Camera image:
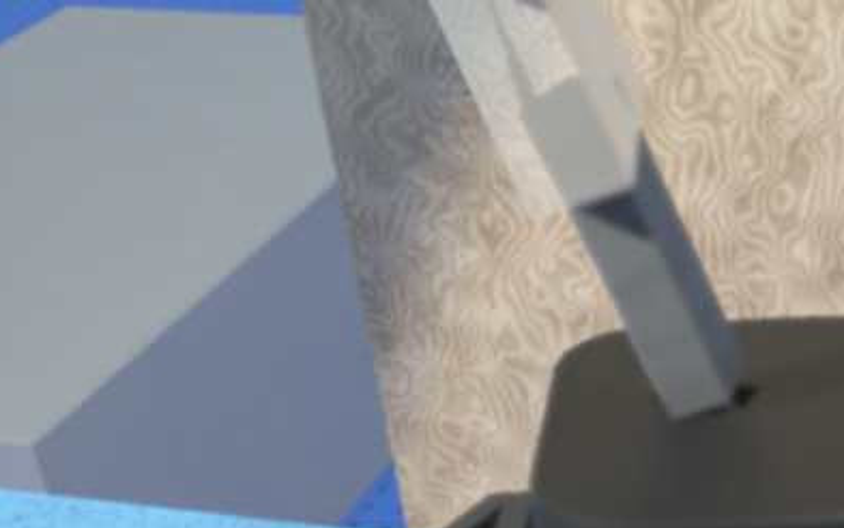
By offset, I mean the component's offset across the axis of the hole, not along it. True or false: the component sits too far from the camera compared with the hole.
False
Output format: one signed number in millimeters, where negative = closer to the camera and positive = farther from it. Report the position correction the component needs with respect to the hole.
1.6
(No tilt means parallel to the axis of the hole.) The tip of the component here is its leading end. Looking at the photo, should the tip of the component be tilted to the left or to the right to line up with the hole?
To the left.
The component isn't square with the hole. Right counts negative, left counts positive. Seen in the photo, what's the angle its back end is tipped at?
19°
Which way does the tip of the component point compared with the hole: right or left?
Right
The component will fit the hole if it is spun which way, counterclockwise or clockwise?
counterclockwise
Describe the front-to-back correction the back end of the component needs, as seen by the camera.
Leaning away from the camera
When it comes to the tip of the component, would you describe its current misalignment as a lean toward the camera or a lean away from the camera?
Away
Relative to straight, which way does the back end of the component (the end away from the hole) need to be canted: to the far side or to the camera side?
Far side
